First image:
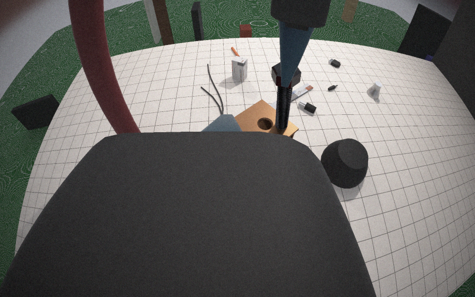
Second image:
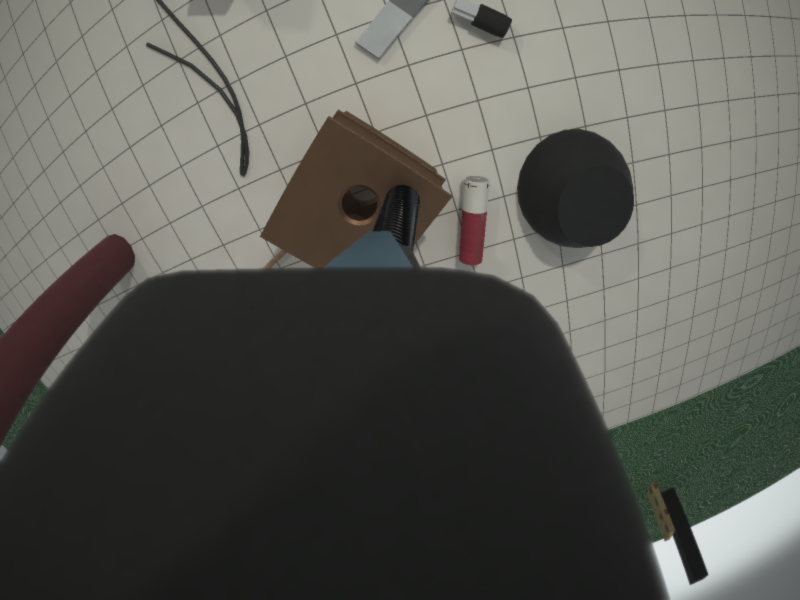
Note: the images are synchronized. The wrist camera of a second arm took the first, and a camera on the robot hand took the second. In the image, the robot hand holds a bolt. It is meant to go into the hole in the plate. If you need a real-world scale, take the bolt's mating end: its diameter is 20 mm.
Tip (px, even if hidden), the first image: (281, 125)
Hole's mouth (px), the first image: (265, 123)
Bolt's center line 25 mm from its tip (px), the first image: (282, 114)
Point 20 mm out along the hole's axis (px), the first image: (266, 115)
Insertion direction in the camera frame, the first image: [0.01, 0.53, 0.85]
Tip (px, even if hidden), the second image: (402, 200)
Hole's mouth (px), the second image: (359, 205)
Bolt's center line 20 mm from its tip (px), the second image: (399, 212)
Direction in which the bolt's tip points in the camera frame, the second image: [0.09, -0.55, 0.83]
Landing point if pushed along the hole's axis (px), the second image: (402, 199)
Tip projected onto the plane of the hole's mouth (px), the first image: (281, 125)
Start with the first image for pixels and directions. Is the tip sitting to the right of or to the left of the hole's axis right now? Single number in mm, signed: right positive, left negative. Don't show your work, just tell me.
25
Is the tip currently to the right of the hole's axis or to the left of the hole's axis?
Right
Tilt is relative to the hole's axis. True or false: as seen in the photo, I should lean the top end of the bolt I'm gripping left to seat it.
False
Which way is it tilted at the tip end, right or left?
right
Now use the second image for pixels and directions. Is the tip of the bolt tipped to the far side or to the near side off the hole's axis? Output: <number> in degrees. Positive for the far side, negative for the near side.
-1
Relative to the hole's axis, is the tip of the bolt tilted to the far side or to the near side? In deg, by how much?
Near side, 1 deg
